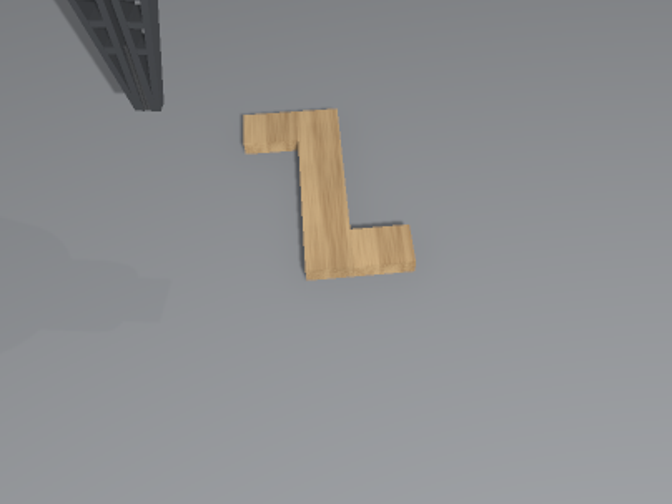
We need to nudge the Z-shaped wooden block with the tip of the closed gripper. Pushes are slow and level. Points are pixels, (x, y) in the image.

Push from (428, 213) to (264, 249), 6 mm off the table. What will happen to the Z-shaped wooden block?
It slides, and turns clockwise by about 35° (seen from above).
